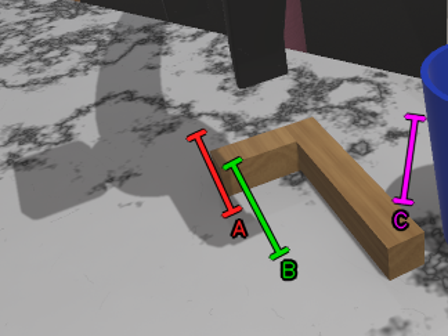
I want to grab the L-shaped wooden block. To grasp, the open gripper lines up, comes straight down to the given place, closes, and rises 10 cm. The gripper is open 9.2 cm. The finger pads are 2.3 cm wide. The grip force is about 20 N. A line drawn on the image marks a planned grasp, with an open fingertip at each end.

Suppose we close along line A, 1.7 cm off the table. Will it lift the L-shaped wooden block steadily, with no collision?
Yes.
